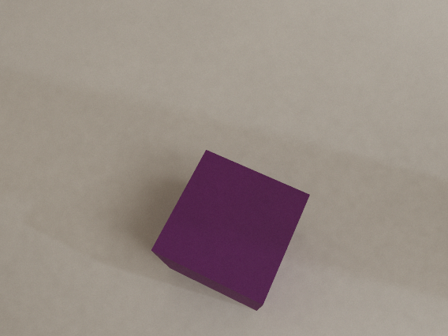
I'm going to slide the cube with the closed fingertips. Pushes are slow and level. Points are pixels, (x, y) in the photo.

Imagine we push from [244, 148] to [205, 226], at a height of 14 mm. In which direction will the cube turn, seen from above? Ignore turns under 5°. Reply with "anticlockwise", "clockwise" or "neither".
anticlockwise
